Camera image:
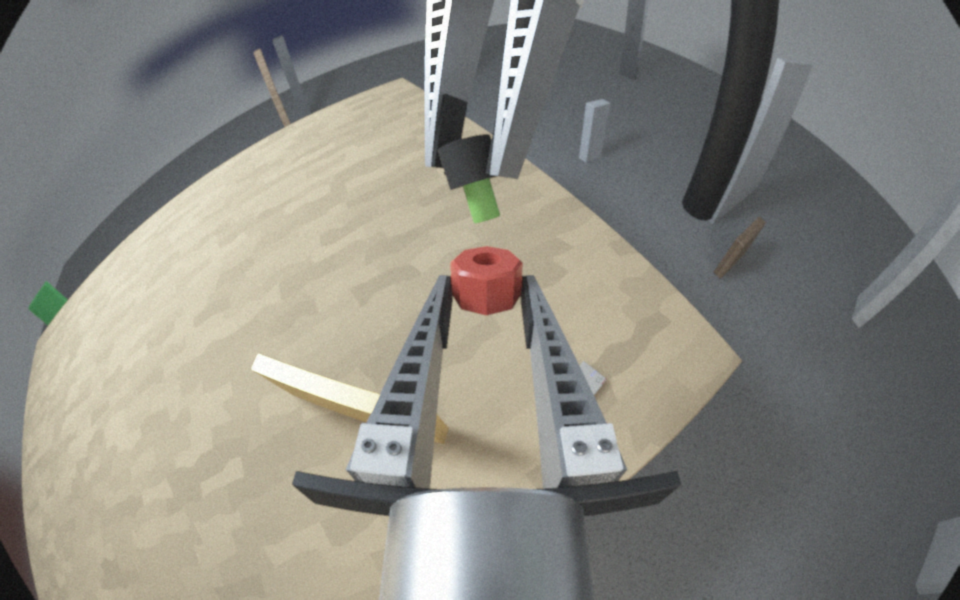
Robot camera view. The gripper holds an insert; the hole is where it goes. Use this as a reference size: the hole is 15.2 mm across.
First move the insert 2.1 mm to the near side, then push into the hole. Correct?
No. That move goes the wrong way. Tilt the insert's tail end 16 deg right and 14 deg to the near side, pivoting on its tip. Shift the insert 2.1 mm to the far side. Then guide it straight in.
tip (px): (487, 219)
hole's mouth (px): (486, 258)
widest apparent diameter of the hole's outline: 29 px
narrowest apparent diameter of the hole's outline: 13 px
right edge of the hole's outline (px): (501, 258)
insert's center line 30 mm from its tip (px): (469, 161)
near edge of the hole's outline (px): (486, 265)
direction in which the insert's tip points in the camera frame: [0.28, 0.91, 0.30]
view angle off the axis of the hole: 64 deg
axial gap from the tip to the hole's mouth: 22.7 mm
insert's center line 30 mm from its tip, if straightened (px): (487, 159)
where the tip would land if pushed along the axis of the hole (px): (487, 260)
